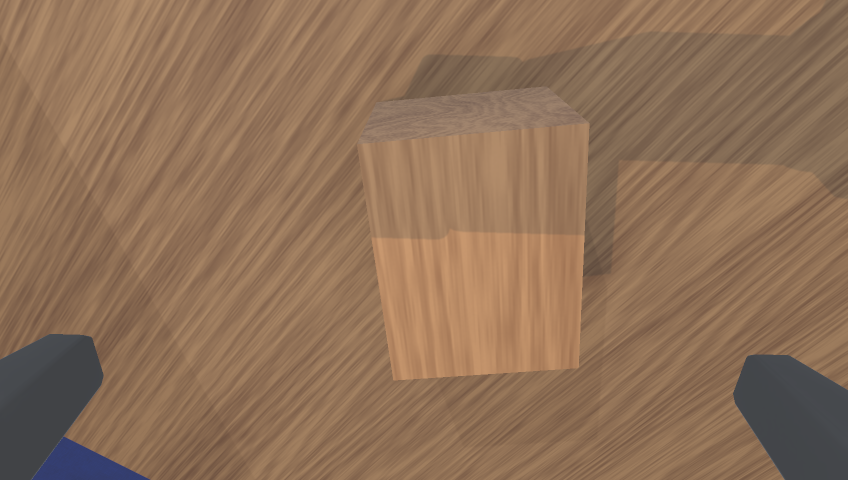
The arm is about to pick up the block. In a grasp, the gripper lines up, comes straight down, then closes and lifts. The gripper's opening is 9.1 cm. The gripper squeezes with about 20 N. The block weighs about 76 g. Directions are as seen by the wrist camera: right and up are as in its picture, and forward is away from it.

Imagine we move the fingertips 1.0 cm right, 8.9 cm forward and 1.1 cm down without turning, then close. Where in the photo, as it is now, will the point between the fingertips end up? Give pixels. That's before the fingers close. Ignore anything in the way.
(452, 333)

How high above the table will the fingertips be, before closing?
1.4 cm

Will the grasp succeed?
No

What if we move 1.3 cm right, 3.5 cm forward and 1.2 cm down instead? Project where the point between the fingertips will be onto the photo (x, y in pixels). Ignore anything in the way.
(483, 381)

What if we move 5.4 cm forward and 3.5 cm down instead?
(421, 456)
